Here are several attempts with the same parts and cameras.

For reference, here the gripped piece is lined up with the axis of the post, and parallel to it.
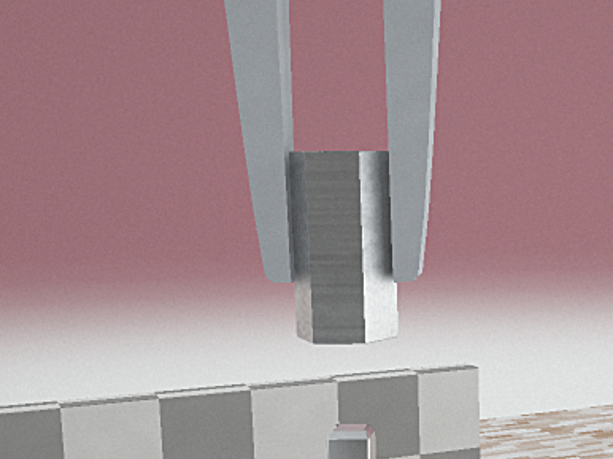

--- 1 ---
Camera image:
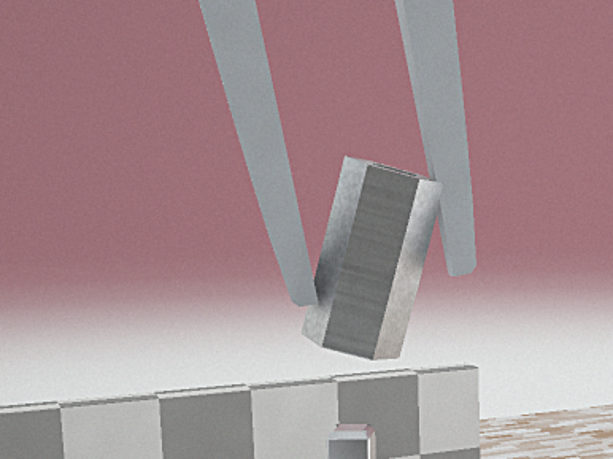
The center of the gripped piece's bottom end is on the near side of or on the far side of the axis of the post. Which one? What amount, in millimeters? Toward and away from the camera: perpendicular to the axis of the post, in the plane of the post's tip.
Far side, 2.8 mm
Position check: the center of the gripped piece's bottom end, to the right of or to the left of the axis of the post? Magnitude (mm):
Right, 0.5 mm
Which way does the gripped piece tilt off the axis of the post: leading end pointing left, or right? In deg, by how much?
Left, 16 degrees
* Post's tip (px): [350, 427]
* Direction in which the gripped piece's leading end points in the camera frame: [-0.27, 0.95, 0.16]

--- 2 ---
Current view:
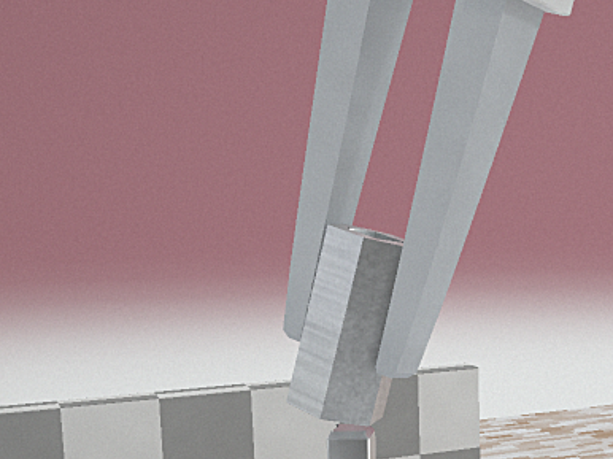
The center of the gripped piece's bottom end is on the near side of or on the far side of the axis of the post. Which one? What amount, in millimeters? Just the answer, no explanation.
Far side, 2.1 mm
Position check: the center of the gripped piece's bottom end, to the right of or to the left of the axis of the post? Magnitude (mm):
Left, 3.3 mm
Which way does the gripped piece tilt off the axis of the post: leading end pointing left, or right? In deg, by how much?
Left, 15 degrees
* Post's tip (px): [350, 427]
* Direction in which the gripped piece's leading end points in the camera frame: [-0.26, 0.95, 0.16]

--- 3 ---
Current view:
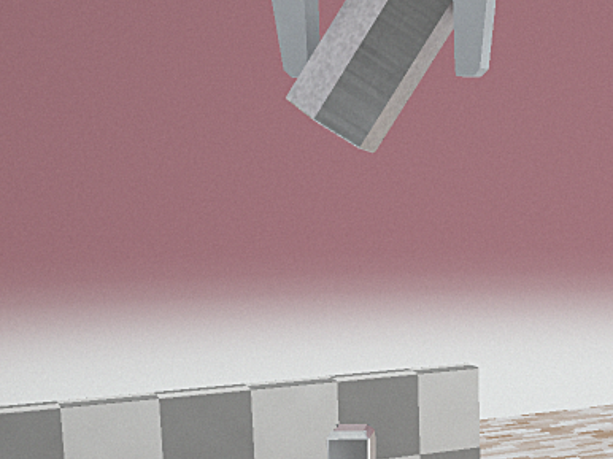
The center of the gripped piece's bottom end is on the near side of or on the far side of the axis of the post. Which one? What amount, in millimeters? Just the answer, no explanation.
Far side, 4.5 mm
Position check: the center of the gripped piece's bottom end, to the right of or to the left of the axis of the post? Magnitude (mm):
Left, 2.0 mm
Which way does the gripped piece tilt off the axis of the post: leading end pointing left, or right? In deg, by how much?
Left, 33 degrees
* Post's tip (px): [350, 427]
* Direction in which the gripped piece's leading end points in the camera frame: [-0.56, 0.82, 0.13]

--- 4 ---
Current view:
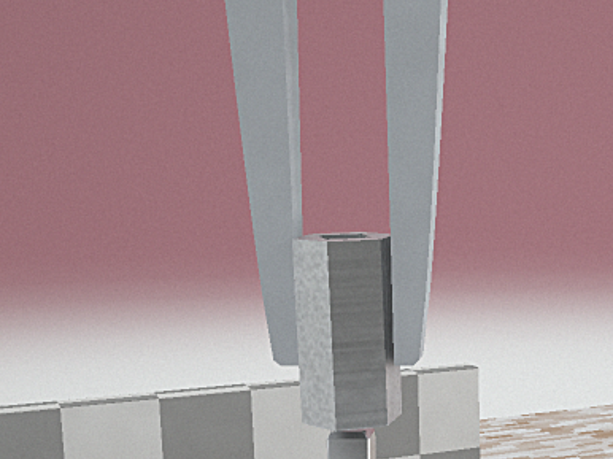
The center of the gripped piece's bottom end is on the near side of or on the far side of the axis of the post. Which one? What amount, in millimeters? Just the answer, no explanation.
Near side, 2.0 mm
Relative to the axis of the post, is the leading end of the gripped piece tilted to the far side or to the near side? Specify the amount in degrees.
Far side, 1 degree
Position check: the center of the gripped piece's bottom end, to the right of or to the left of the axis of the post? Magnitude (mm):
Right, 0.5 mm
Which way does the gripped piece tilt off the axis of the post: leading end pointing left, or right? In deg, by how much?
Right, 1 degree
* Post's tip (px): [350, 427]
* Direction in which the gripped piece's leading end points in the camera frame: [0.01, 0.98, 0.20]

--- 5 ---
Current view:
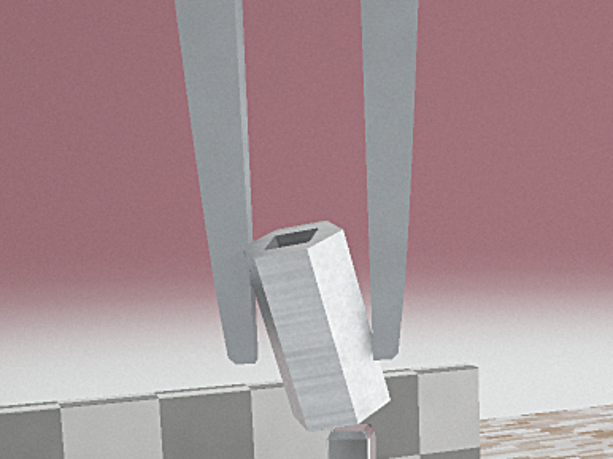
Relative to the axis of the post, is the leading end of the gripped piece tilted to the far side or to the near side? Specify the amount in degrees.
Far side, 11 degrees
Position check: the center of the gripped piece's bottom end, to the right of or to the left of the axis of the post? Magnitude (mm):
Left, 1.8 mm
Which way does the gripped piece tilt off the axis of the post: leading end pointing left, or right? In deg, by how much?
Right, 13 degrees
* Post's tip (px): [350, 427]
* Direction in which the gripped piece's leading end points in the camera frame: [0.19, 0.90, 0.39]

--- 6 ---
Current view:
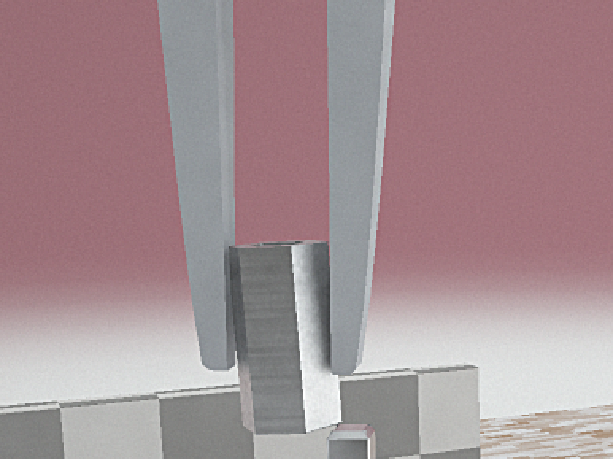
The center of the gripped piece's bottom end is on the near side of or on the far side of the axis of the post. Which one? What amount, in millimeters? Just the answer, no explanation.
Far side, 2.9 mm
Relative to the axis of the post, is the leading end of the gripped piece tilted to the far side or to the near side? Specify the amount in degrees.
Near side, 1 degree
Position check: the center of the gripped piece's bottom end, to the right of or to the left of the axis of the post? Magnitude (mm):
Left, 12.8 mm
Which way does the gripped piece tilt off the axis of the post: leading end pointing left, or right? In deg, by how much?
Right, 2 degrees
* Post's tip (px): [350, 427]
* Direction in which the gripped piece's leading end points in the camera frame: [0.04, 0.99, 0.16]

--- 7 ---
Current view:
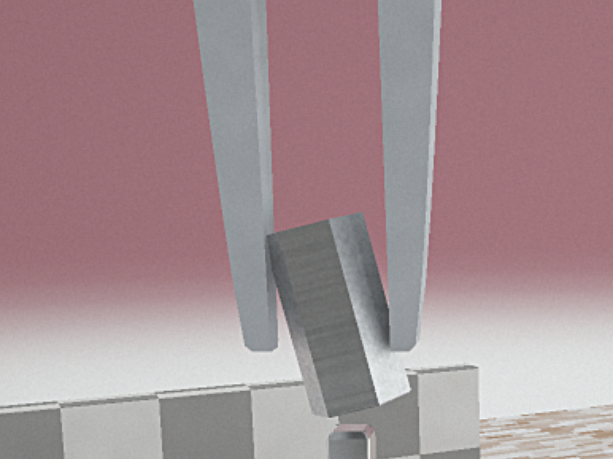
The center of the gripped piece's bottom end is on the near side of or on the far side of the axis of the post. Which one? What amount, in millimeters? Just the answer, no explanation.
Near side, 4.2 mm
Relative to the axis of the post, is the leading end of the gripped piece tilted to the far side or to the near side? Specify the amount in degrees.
Near side, 4 degrees
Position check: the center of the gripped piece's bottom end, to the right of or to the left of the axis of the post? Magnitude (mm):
Right, 2.6 mm
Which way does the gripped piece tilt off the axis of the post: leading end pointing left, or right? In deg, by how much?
Right, 13 degrees
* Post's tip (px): [350, 427]
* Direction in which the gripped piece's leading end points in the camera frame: [0.24, 0.96, 0.14]
